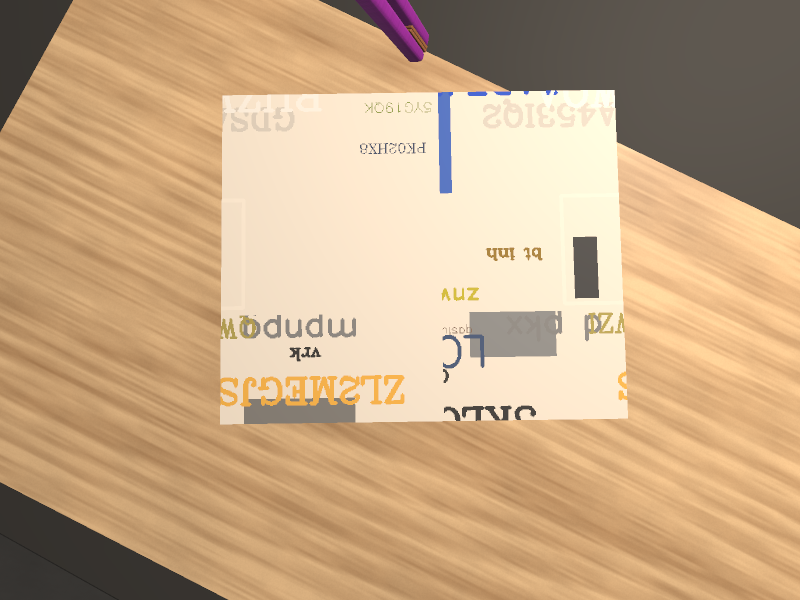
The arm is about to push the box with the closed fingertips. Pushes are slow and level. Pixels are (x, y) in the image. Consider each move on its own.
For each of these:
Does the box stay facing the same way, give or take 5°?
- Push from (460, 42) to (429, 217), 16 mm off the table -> Yes
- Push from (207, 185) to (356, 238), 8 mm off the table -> Yes
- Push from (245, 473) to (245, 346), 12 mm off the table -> No
